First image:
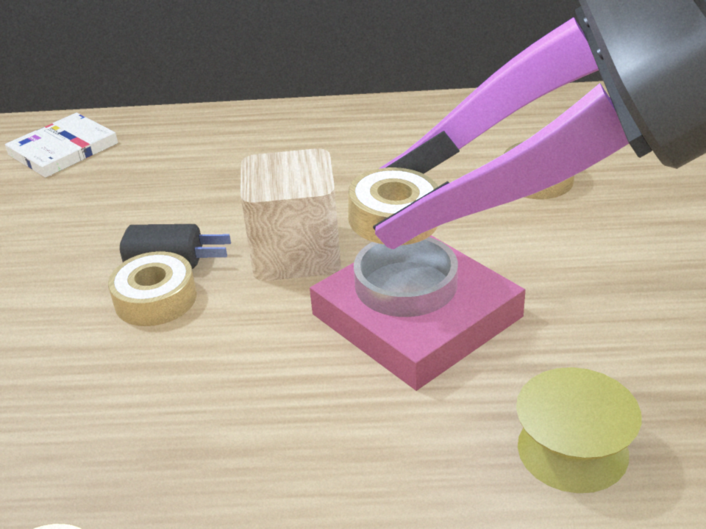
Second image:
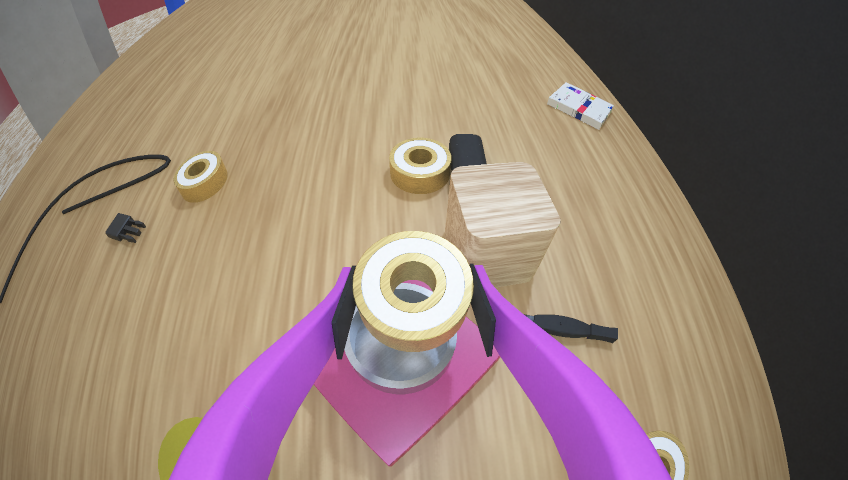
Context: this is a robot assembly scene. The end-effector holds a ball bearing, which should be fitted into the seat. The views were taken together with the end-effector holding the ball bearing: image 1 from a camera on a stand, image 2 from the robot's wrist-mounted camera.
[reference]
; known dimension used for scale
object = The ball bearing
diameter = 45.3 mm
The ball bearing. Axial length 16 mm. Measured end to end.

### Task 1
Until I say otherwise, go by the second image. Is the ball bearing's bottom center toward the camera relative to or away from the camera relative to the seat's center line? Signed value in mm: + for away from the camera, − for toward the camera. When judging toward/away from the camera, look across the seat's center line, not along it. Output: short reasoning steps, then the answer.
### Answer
The second image: bottom at (413, 298), seat at (399, 332)
The first image: bottom at (393, 218), seat at (405, 263)
Let g be the gap along the axis, d the offset away from the second image's camera, and s the offset to the right in the second image
s ≈ 6.8 mm
In the second image it looks 13.2 mm out along the axis: 0.37 g + 0.93 d - 0.05 s = 13.2
In the first image it looks 22.7 mm out along the axis: 0.8 g - 0.02 d + 0.61 s = 22.7
Solving: g = 23.3 mm, d = 5.3 mm
Answer: 5.3

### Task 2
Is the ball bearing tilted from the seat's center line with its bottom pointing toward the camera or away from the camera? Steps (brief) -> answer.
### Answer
If it were straight, the ball bearing would be seen about 27° from end-on
It's seen about 23° from end-on
Its top leans 27 - 23 = 4° toward the camera, so its bottom points away from the camera
Answer: away

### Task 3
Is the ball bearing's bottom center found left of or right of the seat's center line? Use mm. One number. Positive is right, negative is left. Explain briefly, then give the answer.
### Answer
Bottom at (413, 298), seat at (399, 332)
Gap along the axis ≈ 23.5 mm
Pushed straight in, it lands at (413, 321)
Its miss has a component of 14.7 px right
Scale that way ≈ 2.16 px/mm
Offset = 14.7 / 2.16 = 6.8 mm
Answer: 6.8
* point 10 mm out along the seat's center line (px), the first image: (405, 248)
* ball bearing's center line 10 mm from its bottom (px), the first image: (394, 202)
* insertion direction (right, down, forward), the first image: [0.06, 0.79, 0.60]
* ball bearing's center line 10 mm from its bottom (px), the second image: (413, 288)
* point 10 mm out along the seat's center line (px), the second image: (398, 324)
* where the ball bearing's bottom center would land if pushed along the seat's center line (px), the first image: (394, 256)

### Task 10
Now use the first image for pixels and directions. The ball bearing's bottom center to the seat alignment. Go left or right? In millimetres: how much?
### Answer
5.4 mm right
